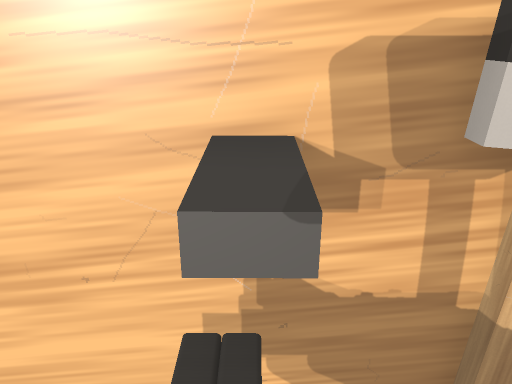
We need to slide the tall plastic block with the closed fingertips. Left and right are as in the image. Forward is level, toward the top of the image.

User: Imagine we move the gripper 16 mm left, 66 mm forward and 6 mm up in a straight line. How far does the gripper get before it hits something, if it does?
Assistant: About 34 mm
